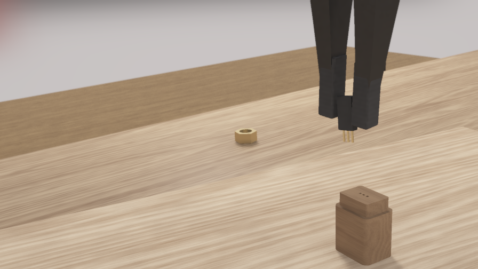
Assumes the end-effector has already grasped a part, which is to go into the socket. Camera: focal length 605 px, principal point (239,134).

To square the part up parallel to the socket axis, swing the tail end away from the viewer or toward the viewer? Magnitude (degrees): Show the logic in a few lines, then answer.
Tip at (348,142)
20 mm back along its center line: (346,100)
If it were straight, that would be at (348,101)
The difference has a component of 1.2 px away from the viewer
At about 0.52 px/mm, that's 1.2 / 0.52 = 2.3 mm
Its tail end leans asin(2.3 / 20) = 7° that way, so its tip points toward the viewer
Answer: 7° toward

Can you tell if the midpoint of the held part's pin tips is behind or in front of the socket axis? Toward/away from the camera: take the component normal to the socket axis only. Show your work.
Tip at (348,142), socket at (363,194)
Gap along the axis ≈ 30.3 mm
Pushed straight in, it lands at (348,200)
Its miss has a component of 6.3 px toward the viewer
Scale that way ≈ 0.79 px/mm
Offset = 6.3 / 0.79 = 8.0 mm
Answer: In front

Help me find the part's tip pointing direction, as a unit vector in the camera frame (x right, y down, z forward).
[0.08, 0.98, 0.16]

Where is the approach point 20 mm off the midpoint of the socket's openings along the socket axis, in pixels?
(364,157)

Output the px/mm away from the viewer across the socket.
0.8

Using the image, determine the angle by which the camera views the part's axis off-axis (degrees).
79
